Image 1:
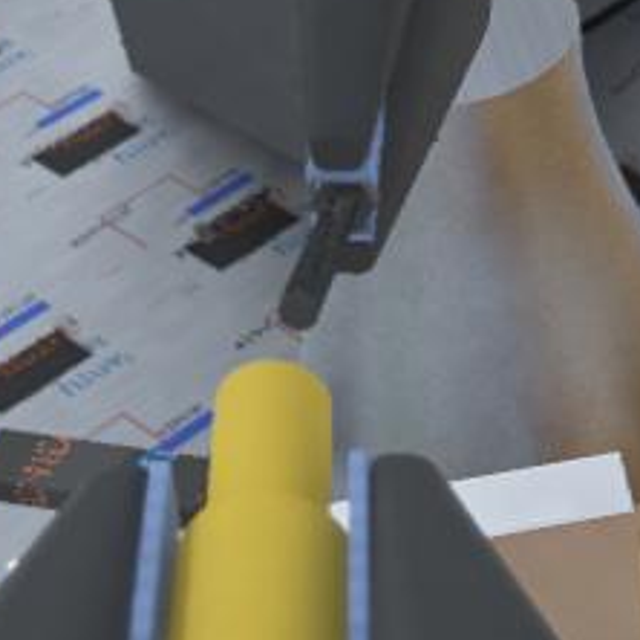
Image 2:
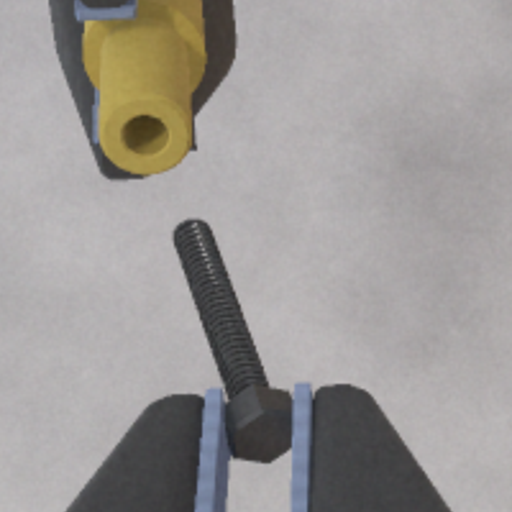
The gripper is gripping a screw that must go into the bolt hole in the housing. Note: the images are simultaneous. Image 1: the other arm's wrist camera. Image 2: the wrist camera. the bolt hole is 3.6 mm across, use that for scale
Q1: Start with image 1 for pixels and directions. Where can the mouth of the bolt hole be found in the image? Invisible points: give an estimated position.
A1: [274, 403]

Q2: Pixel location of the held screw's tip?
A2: [297, 313]

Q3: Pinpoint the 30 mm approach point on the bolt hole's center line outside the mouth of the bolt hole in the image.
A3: [286, 164]

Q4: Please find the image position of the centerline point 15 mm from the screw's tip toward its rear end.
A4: [331, 232]

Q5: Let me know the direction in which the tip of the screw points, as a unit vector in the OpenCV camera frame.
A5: [-0.01, 0.50, -0.87]

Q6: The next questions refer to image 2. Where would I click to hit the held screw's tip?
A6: [191, 233]

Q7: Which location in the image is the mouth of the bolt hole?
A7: [145, 136]

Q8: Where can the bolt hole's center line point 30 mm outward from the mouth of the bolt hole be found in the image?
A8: [148, 337]

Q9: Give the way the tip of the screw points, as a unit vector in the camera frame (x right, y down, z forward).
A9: [-0.38, -0.64, 0.67]

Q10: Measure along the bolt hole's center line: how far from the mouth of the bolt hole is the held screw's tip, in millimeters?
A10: 14.7 mm

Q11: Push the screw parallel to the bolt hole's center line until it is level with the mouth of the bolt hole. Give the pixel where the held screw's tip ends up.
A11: [186, 143]

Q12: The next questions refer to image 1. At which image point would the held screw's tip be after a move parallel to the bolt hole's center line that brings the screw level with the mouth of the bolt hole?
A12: [292, 440]

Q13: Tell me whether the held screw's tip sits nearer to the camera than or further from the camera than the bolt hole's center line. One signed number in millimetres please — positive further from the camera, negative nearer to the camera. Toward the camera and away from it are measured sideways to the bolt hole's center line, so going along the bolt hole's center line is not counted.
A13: 3.0

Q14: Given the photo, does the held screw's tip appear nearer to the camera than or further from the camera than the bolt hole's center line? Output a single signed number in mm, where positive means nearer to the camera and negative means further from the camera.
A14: -3.0

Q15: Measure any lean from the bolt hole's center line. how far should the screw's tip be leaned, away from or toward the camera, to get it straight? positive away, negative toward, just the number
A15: +9°

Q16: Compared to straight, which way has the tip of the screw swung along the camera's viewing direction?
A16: Toward the camera

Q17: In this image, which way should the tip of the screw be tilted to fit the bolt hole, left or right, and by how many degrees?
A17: Right, 9 degrees

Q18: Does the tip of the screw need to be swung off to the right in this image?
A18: Yes.
